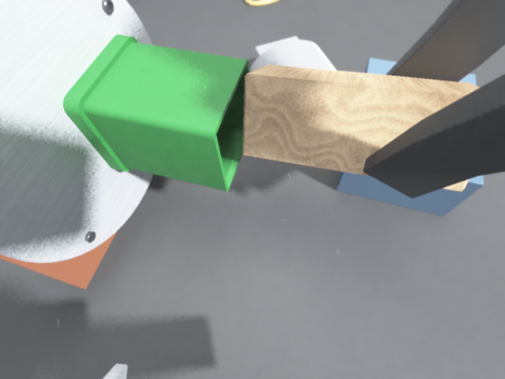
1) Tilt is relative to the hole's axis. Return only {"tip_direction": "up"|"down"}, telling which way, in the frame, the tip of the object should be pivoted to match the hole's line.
{"tip_direction": "up"}
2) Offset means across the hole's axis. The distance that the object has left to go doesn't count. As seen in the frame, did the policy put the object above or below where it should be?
Above
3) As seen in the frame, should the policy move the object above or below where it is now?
Below
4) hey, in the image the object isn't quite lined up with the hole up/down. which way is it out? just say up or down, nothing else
up
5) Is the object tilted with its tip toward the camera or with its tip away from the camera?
It's tilted 3° with its tip away from the camera.
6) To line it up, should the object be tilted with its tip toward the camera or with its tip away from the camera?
Tilt it 3° with its tip toward the camera.
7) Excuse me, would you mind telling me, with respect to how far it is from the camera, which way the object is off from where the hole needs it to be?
Too far from the camera
